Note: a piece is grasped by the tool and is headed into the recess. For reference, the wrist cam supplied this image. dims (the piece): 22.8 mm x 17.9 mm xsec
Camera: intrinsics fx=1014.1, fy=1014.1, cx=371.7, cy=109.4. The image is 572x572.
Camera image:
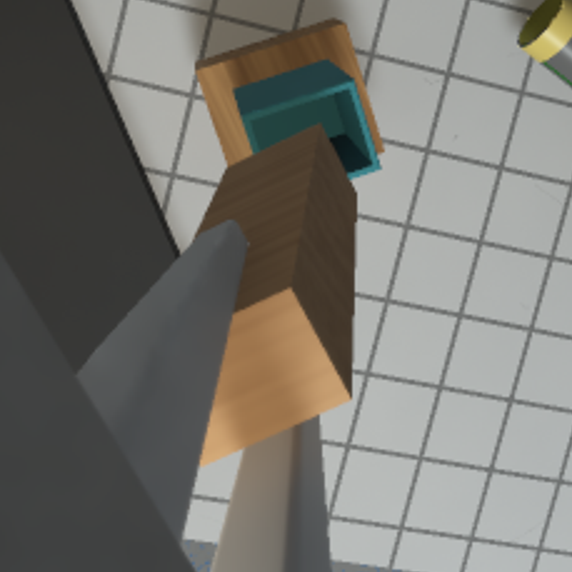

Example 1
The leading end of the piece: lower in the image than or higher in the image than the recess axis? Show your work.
Tip at [292, 180], recess at [312, 143]
Gap along the axis ≈ 10.4 mm
Pushed straight in, it lands at [287, 170]
Its miss has a component of 26.8 px toward the bottom of the picture
Scale that way ≈ 4.31 px/mm
Offset = 26.8 / 4.31 = 6.2 mm
So: lower
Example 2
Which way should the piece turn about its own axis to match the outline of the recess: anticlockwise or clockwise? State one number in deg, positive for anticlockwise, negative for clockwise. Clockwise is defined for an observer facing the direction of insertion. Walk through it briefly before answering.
Across its tip, its midline runs from [245, 202] to [338, 158]
Matched to the recess, that would run from [242, 194] to [342, 166]
So it's rolled about 10° anticlockwise
So: -10
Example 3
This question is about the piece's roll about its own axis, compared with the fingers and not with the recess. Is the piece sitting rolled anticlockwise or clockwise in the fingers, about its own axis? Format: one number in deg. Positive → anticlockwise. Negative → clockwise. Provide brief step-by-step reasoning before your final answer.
Across its tip, its midline runs from [245, 202] to [338, 158]
Square in the fingers, that would run from [245, 202] to [338, 158]
So it's rolled about 0°
So: 0
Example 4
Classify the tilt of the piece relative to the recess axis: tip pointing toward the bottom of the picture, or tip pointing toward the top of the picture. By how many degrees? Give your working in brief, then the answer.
Tip at [292, 180]
50 mm back along its center line: [271, 268]
If it were straight, that would be at [320, 244]
The difference has a component of 23.4 px toward the bottom of the picture
At about 5.69 px/mm, that's 23.4 / 5.69 = 4.1 mm
Its rear end leans asin(4.1 / 50) = 5° that way, so its tip points toward the top of the picture
So: up, 5°
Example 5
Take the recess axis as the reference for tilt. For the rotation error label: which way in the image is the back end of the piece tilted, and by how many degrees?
Left, 10°
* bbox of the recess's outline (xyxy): [249, 88, 373, 198]
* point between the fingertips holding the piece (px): [258, 299]
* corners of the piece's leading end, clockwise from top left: [226, 167], [320, 122], [357, 193], [264, 237]
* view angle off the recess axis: 12°
